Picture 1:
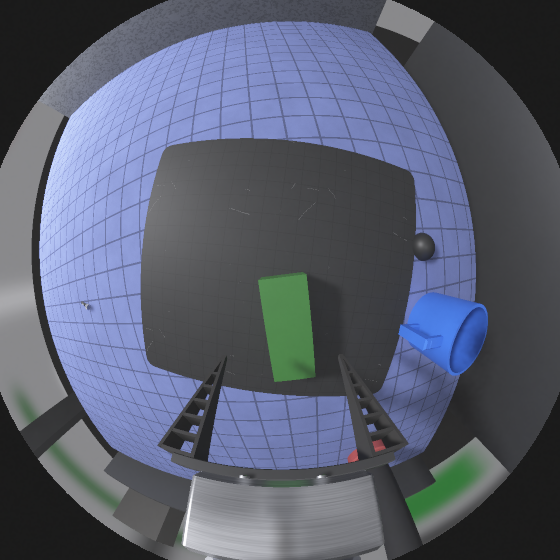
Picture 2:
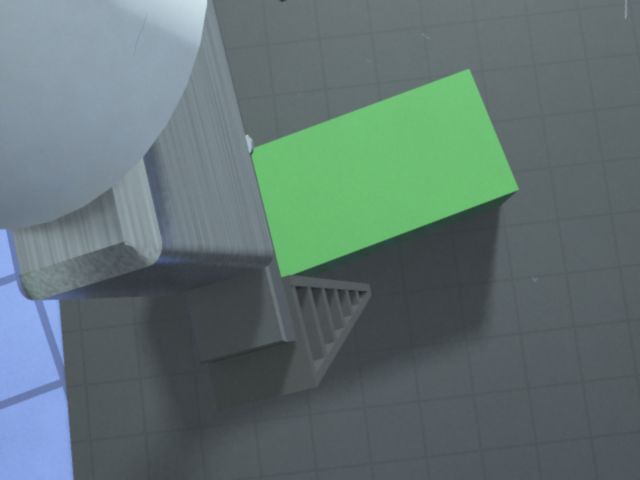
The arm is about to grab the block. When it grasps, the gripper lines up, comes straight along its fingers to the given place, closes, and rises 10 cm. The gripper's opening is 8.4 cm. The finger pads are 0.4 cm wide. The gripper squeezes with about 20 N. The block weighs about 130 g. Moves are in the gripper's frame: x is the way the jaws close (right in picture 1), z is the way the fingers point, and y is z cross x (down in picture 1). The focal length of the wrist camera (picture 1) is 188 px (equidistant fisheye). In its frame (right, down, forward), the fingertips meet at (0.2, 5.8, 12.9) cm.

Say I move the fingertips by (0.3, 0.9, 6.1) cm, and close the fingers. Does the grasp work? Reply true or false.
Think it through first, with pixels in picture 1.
Open fingertips: (244, 318) and (325, 317)
Their height above the table: 1.0 cm
Way in: clear.
The fingers overlap it by 2.3 cm from their tips.
Width at the pads: 4.3 cm
Once gripped, the pads press on it about 5° from head-on.
Weight: about 130 g
Center of mass: (288, 328)
The pads can hold that.
Answer: true
